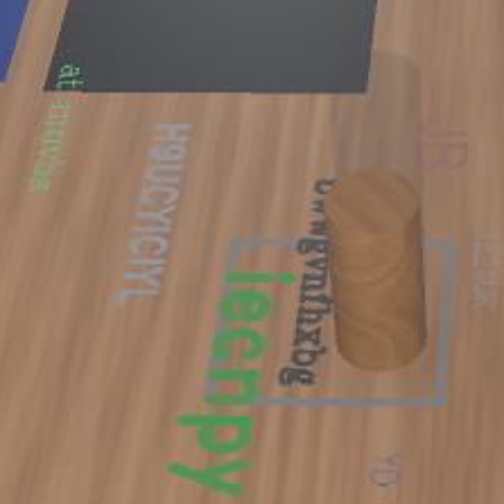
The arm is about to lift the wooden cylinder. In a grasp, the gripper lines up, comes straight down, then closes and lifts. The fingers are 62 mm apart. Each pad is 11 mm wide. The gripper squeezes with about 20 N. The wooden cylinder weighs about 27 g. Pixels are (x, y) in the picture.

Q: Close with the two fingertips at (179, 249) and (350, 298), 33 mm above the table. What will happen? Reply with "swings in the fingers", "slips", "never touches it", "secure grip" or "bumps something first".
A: bumps something first
